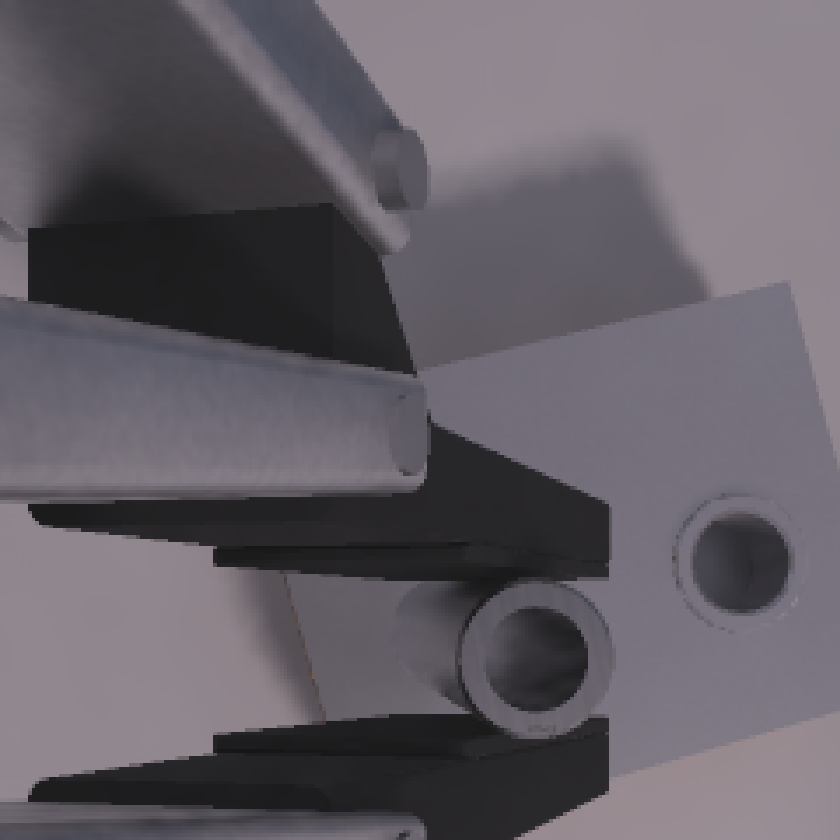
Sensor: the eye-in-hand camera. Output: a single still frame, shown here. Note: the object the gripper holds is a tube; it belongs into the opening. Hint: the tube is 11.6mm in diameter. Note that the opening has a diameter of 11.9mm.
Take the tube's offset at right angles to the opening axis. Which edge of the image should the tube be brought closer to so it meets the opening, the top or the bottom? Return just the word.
top
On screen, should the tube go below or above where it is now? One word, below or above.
above
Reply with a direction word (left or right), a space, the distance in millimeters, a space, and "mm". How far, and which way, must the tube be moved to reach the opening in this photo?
right 36.3 mm
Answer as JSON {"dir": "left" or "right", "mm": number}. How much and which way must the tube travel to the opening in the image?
{"dir": "right", "mm": 36.3}
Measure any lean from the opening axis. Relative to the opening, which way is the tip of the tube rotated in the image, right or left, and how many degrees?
Left, 4 degrees
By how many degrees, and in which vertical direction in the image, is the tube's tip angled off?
2° up
